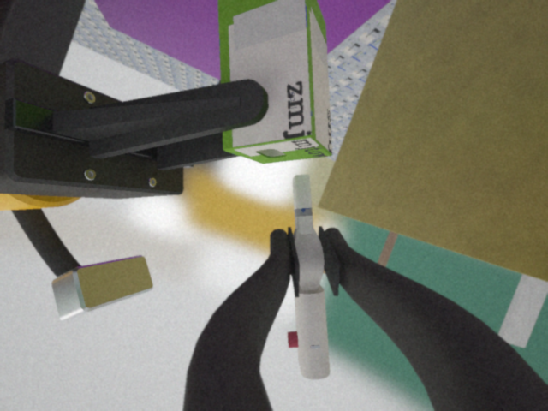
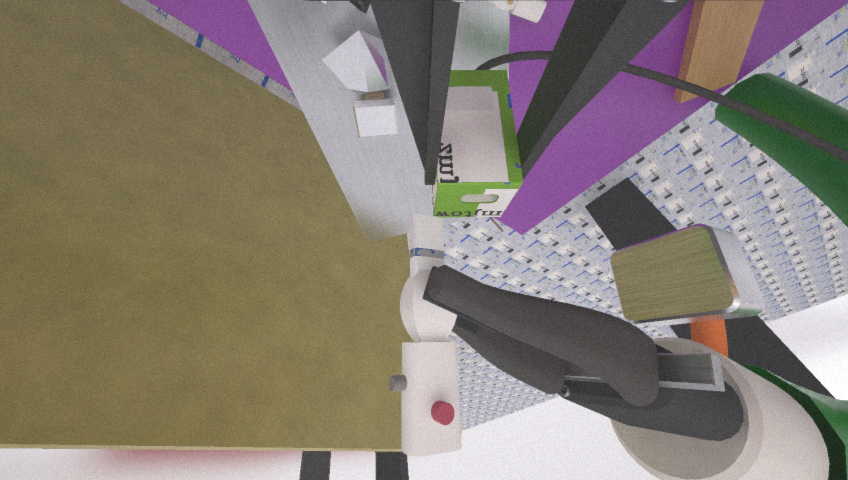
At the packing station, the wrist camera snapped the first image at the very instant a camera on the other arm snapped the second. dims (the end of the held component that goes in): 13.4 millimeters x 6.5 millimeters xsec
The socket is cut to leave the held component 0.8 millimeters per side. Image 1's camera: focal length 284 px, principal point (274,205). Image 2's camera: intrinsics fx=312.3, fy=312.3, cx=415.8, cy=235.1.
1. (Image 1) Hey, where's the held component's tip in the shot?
(300,176)

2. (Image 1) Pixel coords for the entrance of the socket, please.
(271,153)

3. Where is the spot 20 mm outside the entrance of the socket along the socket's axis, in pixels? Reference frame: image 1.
(274,207)

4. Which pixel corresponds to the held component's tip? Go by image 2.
(426,218)

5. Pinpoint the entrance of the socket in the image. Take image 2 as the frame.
(479,199)

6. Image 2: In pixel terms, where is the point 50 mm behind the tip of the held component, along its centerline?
(429,349)

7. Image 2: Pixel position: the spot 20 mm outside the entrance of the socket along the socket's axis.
(483,246)

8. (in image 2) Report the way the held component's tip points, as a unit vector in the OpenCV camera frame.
[-0.01, -0.95, 0.32]

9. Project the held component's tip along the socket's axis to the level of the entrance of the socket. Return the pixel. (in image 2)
(425,203)

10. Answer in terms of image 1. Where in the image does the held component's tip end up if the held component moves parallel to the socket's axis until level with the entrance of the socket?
(299,161)

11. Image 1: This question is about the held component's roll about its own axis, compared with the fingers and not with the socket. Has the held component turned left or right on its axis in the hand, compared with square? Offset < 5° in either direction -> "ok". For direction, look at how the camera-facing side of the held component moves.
ok

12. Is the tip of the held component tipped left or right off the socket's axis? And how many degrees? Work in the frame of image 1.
left, 1°

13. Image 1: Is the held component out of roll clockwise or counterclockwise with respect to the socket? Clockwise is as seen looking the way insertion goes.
clockwise

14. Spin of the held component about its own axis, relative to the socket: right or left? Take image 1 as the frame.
right

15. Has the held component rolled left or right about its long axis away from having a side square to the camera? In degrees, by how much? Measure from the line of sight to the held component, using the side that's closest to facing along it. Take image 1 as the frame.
right, 7°

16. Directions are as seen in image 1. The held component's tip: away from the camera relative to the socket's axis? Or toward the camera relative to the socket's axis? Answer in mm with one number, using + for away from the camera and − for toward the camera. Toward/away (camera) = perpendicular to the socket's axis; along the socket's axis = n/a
+18.8
